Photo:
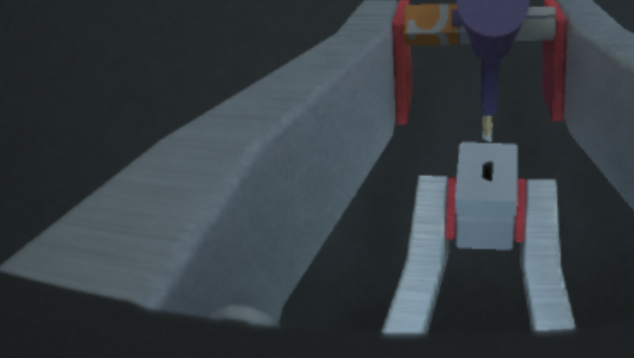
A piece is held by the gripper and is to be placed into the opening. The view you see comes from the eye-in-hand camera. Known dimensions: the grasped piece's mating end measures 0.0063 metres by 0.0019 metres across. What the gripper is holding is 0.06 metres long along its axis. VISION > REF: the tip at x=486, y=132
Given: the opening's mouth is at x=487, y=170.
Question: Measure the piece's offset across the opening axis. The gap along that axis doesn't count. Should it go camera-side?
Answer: Yes.
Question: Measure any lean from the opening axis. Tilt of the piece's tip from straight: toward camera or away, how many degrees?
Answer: Away, 20.3°
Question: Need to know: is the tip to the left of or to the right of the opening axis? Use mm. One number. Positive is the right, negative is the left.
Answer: -1
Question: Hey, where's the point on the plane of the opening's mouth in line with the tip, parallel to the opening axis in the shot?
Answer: x=486, y=154
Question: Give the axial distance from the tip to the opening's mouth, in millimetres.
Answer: 9 mm
